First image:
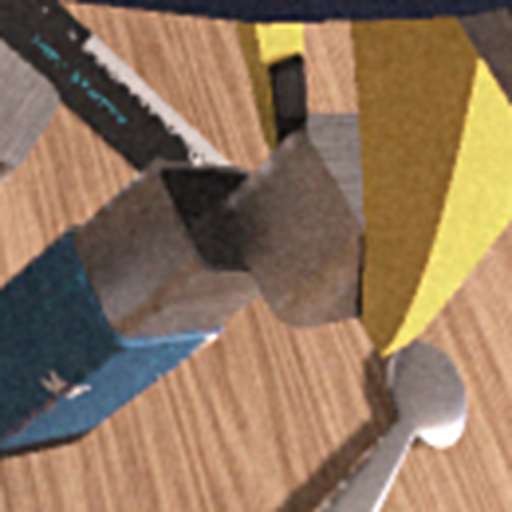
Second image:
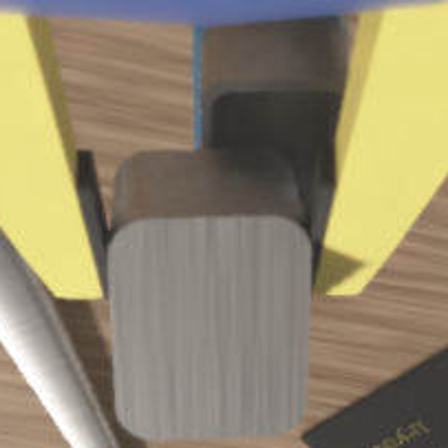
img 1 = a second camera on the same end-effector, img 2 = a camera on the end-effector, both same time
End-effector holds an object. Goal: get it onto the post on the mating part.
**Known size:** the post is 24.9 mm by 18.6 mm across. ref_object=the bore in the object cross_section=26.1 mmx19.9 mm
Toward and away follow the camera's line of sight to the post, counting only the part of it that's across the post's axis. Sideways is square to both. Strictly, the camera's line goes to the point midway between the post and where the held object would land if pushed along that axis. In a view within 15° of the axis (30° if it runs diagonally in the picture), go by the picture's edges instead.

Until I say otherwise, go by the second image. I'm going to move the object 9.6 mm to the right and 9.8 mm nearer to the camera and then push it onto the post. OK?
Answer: Not yet. Swing the object's rear end 8° further from the camera, pivoting on its leading end. Then make that move, and slide it straight on.
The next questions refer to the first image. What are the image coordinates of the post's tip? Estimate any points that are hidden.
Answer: [228, 216]
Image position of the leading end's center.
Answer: [310, 256]
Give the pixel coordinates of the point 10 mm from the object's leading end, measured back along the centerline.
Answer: [353, 218]
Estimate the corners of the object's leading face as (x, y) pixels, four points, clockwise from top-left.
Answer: [208, 199], [335, 189], [404, 308], [281, 335]
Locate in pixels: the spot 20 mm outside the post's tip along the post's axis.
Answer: [325, 136]
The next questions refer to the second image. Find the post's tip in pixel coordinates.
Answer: [276, 170]
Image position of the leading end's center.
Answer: [205, 254]
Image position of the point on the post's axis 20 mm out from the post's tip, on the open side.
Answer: [285, 260]
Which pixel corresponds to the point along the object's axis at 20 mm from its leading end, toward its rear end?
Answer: [210, 331]
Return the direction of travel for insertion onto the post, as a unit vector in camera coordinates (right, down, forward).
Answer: [0.01, -0.57, 0.82]
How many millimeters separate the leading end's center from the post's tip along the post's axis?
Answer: 3.2 mm
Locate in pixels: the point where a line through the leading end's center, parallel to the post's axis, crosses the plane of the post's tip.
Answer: [204, 240]
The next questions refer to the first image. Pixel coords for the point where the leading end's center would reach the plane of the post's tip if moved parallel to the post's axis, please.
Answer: [295, 267]
